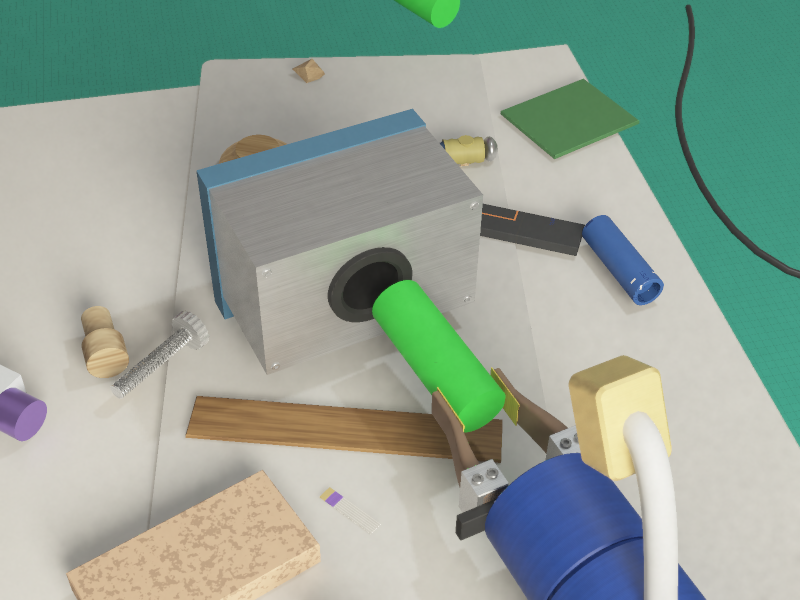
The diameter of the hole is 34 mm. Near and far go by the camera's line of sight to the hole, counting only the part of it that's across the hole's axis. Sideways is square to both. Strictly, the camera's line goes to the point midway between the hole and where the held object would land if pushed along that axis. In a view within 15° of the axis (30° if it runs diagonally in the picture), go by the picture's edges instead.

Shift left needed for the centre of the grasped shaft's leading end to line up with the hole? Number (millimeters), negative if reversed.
6.9
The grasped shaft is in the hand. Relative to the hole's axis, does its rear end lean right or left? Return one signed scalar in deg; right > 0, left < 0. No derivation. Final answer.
2
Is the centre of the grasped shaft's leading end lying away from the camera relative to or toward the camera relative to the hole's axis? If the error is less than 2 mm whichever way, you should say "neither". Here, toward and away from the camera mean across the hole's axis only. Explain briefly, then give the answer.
Tip at [396, 301], hole at [372, 288]
Gap along the axis ≈ 1.7 mm
Pushed straight in, it lands at [395, 299]
Its miss has a component of 22.0 px away from the camera
Scale that way ≈ 1.14 px/mm
Offset = 22.0 / 1.14 = 19.3 mm
Answer: away
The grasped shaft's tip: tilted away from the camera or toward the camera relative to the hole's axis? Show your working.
If it were straight, the grasped shaft would be seen about 51° from end-on
It's seen about 56° from end-on
Its rear end leans 56 - 51 = 5° away from the camera, so its tip points toward the camera
Answer: toward
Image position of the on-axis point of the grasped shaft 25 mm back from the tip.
[419, 331]
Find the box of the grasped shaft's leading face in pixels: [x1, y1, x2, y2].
[372, 280, 420, 321]
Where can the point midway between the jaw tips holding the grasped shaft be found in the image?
[463, 388]
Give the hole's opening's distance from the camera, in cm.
64.3 cm
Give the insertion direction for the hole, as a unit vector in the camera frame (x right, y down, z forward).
[-0.45, -0.63, 0.63]
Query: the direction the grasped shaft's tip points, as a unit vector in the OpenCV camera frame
[-0.51, -0.66, 0.56]
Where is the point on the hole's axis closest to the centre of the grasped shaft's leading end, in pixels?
[373, 290]
